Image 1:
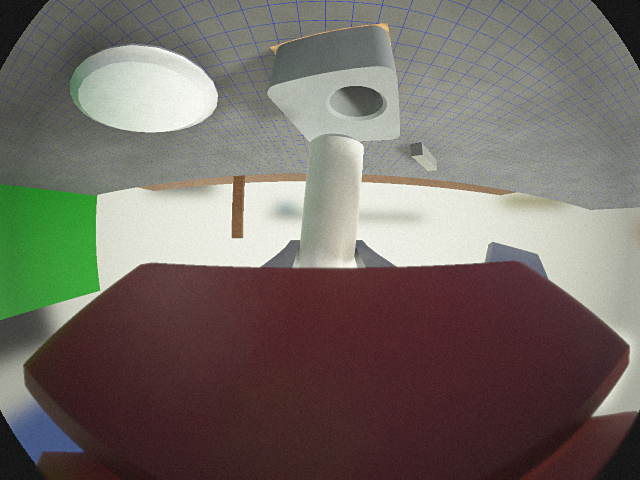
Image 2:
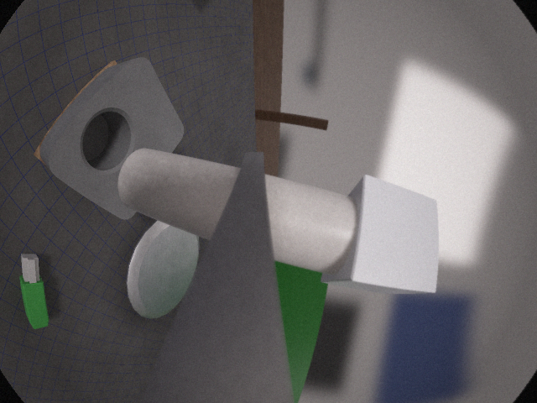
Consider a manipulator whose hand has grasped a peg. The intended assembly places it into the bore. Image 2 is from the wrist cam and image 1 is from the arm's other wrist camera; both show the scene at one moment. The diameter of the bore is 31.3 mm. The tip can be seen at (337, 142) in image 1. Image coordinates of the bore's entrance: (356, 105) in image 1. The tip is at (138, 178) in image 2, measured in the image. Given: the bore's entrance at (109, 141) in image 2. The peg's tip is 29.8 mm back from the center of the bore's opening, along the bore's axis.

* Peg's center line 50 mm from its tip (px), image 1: (327, 242)
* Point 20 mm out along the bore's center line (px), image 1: (357, 133)
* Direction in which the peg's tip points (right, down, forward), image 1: [0.09, -0.99, -0.07]
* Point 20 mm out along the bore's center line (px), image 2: (127, 146)
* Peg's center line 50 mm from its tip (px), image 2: (243, 209)
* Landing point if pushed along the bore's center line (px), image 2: (108, 165)
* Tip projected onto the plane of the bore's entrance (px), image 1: (337, 97)
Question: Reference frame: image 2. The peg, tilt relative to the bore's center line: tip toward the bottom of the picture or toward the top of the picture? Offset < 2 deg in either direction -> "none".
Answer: Down
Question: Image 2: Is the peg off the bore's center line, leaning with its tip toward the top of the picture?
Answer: No
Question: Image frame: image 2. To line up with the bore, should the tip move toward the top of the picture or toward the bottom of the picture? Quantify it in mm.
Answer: Up, 11.9 mm
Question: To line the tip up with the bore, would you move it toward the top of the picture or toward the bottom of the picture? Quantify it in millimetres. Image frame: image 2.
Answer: Up, 11.9 mm
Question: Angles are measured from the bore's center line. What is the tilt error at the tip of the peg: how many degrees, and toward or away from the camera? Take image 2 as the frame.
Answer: 6° toward the camera
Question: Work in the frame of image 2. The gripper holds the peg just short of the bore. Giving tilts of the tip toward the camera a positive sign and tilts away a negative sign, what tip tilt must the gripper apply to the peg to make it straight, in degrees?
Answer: -6°
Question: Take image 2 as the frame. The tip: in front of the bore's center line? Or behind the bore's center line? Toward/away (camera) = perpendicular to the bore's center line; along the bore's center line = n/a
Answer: Behind
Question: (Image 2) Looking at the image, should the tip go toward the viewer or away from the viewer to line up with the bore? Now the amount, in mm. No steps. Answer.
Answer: Toward, 4.8 mm
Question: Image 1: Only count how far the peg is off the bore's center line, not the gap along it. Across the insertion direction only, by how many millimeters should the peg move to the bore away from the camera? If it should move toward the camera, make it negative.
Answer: +7.4 mm
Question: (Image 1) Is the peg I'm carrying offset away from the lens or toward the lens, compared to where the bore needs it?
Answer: It's offset toward the lens.
